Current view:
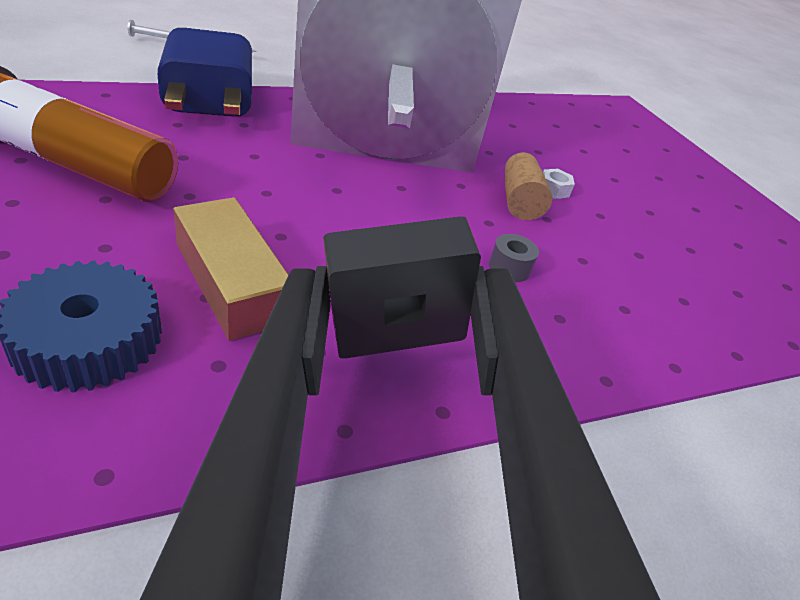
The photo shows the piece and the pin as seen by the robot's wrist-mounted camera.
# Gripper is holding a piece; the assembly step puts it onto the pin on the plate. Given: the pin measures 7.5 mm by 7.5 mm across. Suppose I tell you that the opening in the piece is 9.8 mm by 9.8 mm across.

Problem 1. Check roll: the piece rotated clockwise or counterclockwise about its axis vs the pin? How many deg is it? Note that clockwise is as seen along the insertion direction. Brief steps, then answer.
Across its leading end, its midline runs from [328, 281] to [460, 263]
Matched to the pin, that would run from [328, 273] to [458, 270]
So it's rolled about 10° counterclockwise
=> Counterclockwise, 10°

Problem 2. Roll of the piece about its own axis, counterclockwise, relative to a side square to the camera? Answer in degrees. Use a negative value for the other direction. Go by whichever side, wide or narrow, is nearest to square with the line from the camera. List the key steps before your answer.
Across its leading end, its midline runs from [328, 281] to [460, 263]
Square to the camera, that would run from [330, 288] to [460, 255]
So it's rolled about 10° clockwise
=> -10

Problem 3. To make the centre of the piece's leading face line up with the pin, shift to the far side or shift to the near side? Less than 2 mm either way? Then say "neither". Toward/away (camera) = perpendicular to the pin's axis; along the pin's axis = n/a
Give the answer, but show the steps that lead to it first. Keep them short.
Leading end at [395, 272], pin at [400, 118]
Gap along the axis ≈ 71.6 mm
Pushed straight on, it lands at [396, 139]
Its miss has a component of 21.0 px to the far side
Scale that way ≈ 2.81 px/mm
Offset = 21.0 / 2.81 = 7.5 mm
=> Near side

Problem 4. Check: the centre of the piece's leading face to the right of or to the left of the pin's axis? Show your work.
Leading end at [395, 272], pin at [400, 118]
Gap along the axis ≈ 71.6 mm
Pushed straight on, it lands at [396, 139]
Its miss has a component of 4.1 px left
Scale that way ≈ 2.99 px/mm
Offset = 4.1 / 2.99 = 1.4 mm
=> Left

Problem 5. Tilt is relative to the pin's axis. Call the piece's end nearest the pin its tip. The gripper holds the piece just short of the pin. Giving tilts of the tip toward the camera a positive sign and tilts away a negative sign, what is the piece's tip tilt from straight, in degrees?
+10°

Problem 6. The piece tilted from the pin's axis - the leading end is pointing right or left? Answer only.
Left
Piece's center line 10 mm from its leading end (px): [403, 303]
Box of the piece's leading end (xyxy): [322, 214, 467, 322]
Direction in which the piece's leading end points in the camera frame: [-0.19, -0.77, 0.61]
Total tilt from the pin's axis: 15°
